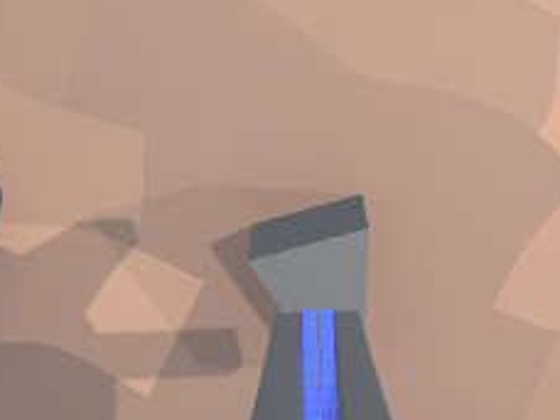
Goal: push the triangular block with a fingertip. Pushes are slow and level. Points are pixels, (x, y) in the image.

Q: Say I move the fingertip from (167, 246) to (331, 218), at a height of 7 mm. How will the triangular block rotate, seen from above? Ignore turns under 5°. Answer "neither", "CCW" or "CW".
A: CW
